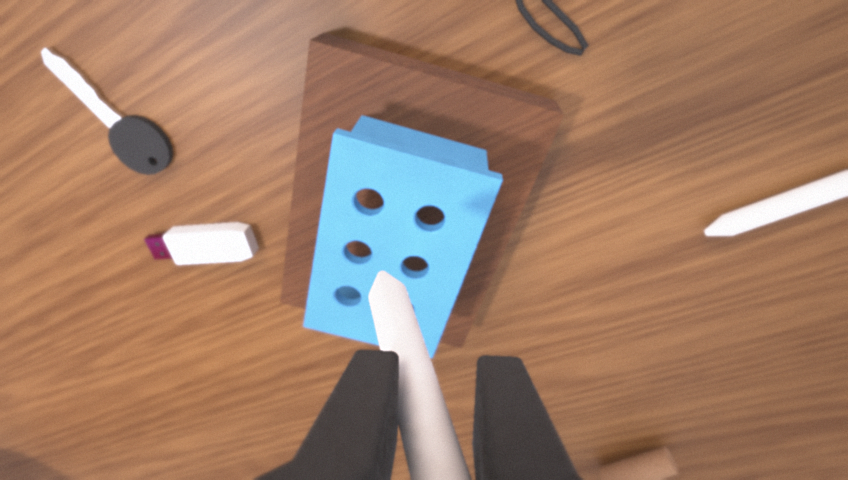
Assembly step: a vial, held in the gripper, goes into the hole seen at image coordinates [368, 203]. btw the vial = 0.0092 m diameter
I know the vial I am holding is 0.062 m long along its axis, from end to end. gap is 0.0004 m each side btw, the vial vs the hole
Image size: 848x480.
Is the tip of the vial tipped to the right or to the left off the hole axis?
Left
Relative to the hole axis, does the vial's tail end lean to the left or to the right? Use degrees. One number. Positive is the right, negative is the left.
+18
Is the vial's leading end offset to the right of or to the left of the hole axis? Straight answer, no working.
Right
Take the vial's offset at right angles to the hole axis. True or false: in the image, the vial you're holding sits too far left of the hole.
False
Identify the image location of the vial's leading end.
[382, 274]
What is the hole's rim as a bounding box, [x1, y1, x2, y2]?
[353, 189, 383, 216]
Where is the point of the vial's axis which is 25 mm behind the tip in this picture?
[402, 345]
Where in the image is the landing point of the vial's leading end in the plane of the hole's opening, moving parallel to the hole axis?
[400, 206]
